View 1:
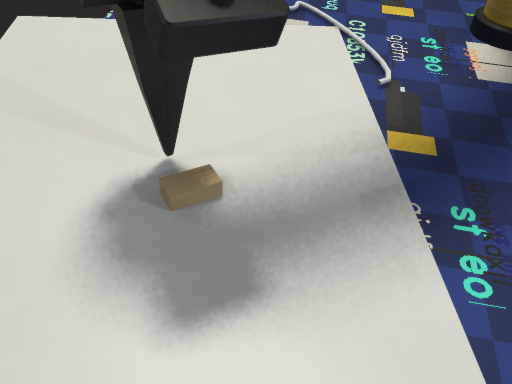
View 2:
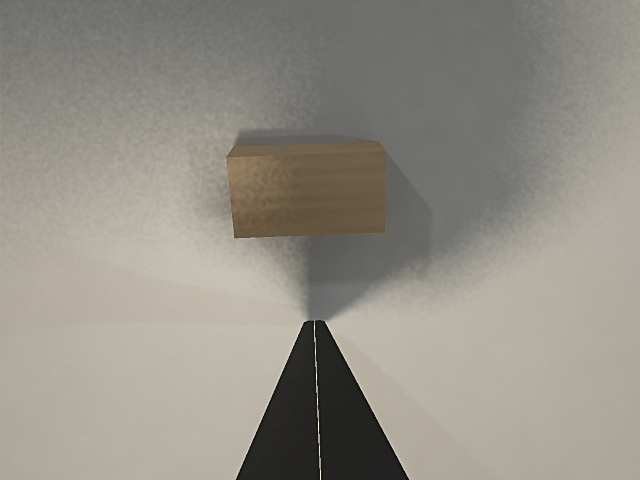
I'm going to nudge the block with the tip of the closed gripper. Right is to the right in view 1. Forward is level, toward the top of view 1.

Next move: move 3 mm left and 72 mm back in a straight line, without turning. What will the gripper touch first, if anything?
The block
